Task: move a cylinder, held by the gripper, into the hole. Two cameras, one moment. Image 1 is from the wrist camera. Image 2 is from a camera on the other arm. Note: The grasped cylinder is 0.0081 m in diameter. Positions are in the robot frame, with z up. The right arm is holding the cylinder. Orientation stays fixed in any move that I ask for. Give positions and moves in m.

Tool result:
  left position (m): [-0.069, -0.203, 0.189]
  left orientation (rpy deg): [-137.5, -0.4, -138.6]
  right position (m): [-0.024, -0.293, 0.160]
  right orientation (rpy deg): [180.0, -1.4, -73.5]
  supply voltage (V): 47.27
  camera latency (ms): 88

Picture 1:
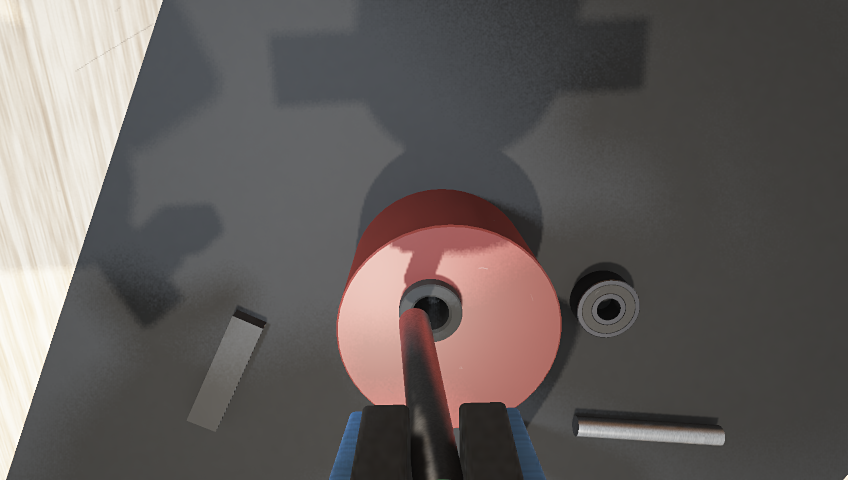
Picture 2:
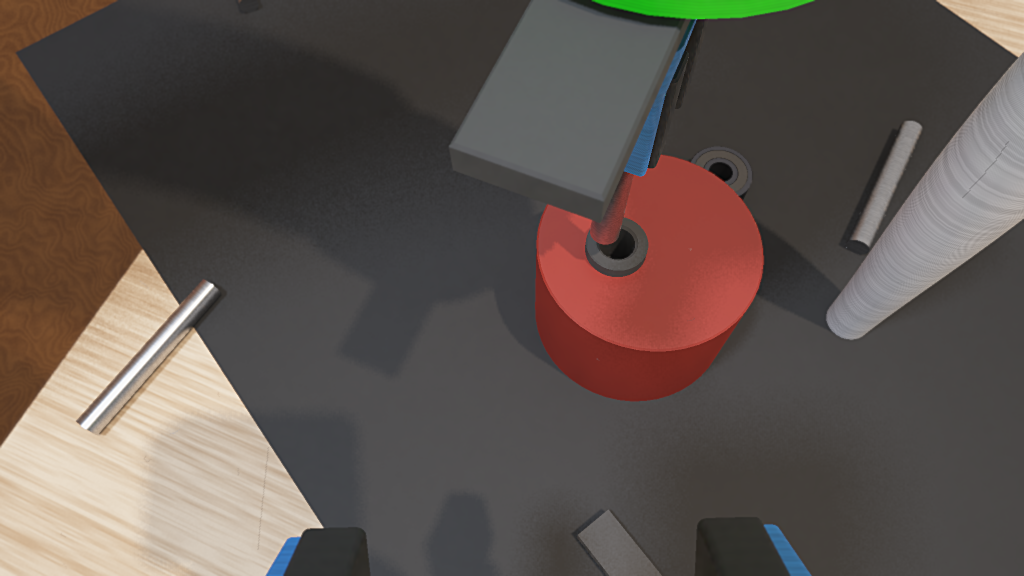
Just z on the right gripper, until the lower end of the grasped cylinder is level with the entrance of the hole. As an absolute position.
[-0.024, -0.293, 0.149]
